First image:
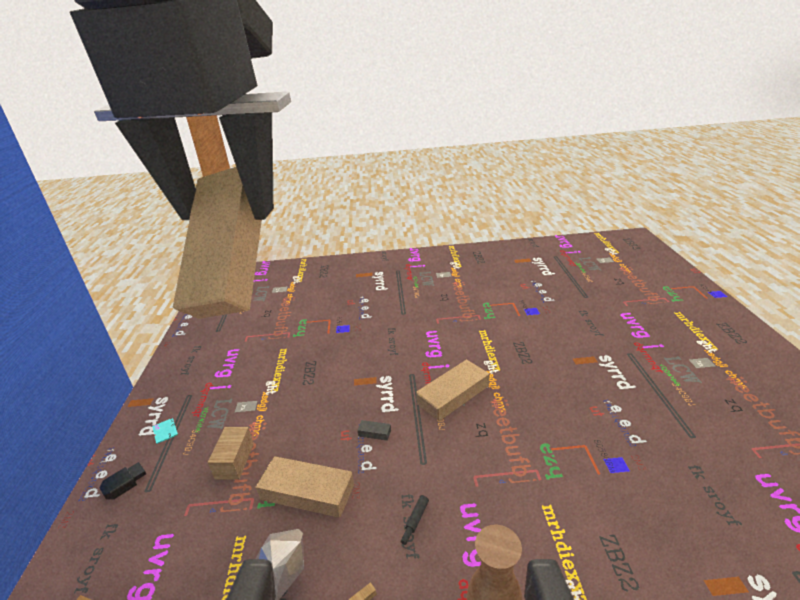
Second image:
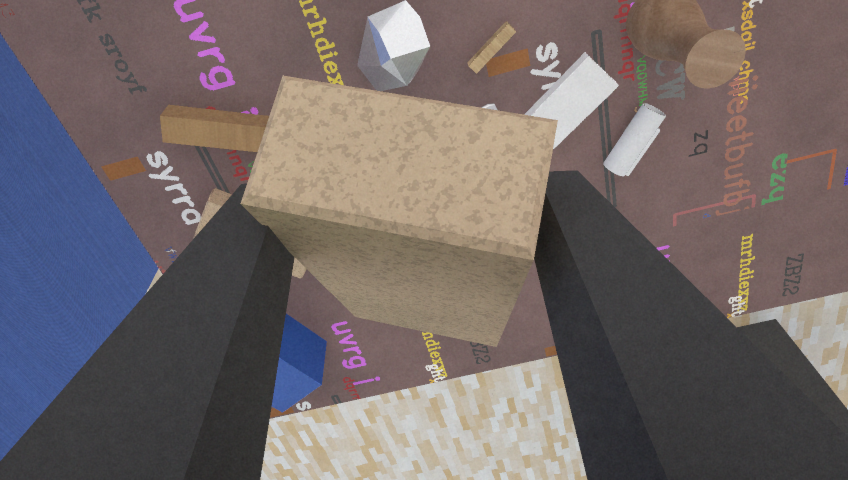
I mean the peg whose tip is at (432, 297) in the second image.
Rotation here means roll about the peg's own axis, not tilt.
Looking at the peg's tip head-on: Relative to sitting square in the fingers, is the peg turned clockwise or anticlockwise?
Anticlockwise

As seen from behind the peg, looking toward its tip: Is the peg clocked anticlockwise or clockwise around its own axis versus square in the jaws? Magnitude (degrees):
15° clockwise

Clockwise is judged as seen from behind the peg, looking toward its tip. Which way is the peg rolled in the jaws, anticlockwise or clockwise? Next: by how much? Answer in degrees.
15° clockwise
